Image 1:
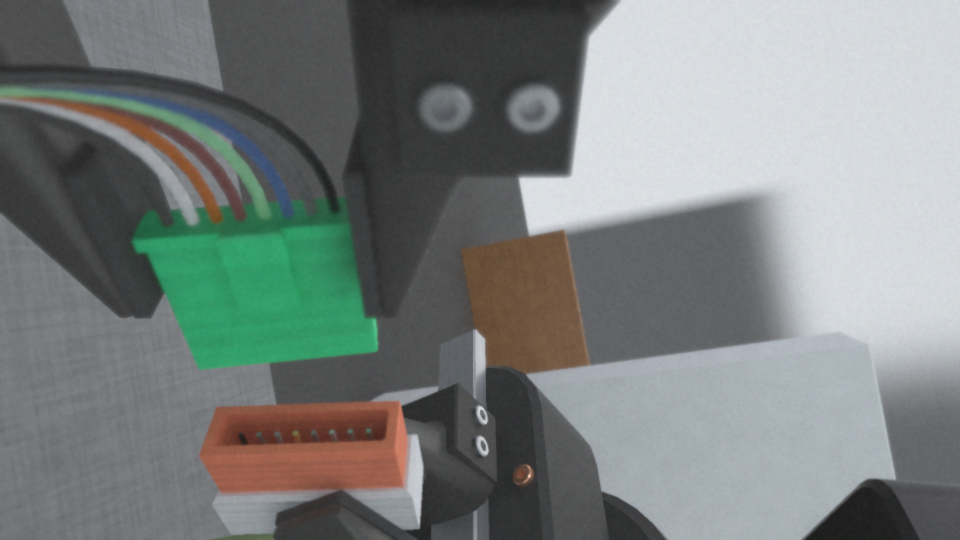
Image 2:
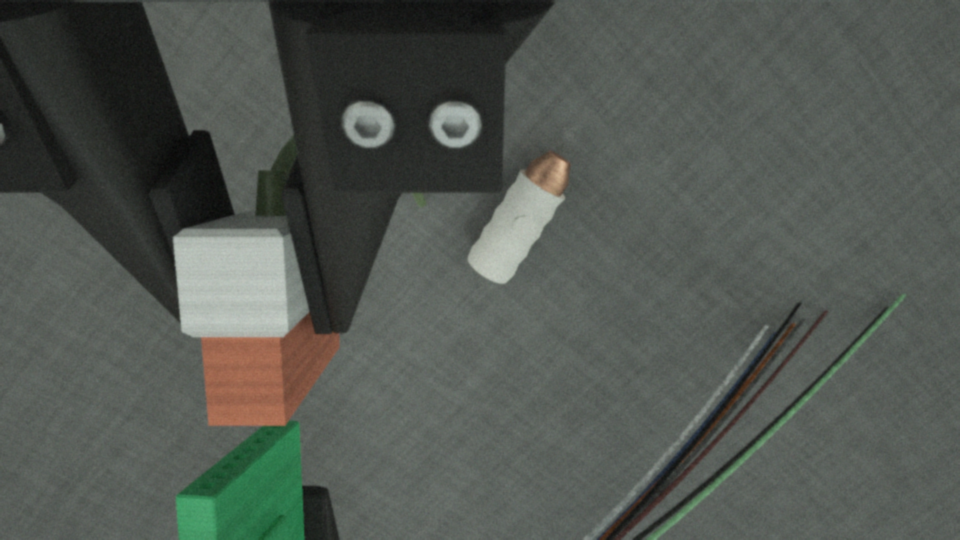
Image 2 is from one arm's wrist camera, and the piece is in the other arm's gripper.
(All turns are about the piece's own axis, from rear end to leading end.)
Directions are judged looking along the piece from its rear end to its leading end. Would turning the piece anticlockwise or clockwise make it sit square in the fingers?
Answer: clockwise

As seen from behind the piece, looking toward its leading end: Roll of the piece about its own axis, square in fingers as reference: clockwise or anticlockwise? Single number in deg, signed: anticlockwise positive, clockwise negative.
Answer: 8

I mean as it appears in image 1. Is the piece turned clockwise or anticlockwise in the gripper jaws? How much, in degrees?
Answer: anticlockwise, 8°
